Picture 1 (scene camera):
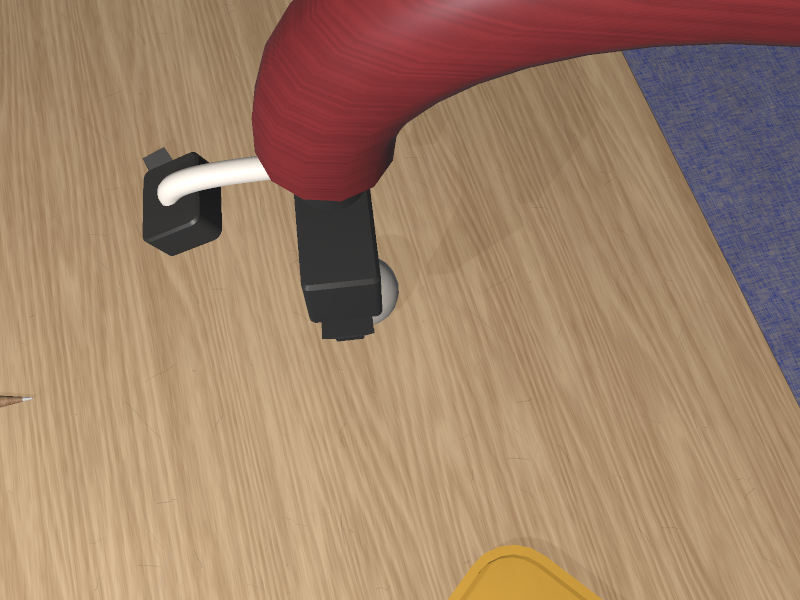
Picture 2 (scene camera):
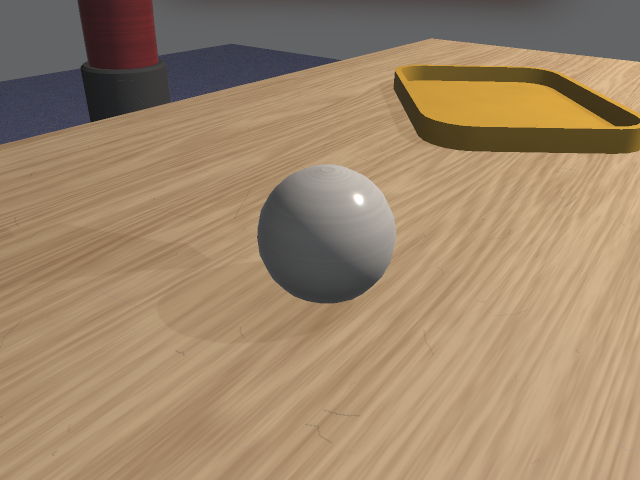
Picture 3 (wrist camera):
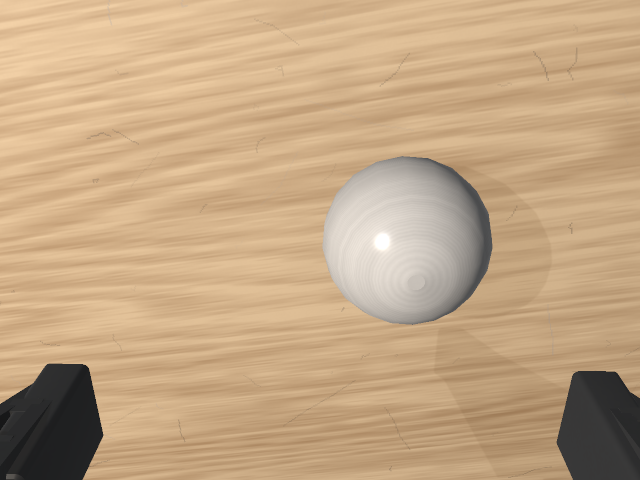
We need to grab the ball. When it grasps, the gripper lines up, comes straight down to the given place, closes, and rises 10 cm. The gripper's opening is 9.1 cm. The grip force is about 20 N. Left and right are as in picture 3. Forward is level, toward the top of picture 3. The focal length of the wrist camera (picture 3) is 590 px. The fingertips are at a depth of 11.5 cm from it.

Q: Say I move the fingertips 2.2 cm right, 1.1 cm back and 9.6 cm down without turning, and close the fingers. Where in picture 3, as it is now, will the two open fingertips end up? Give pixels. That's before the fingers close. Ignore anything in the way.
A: (264, 239) and (525, 242)

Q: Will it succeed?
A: Yes.
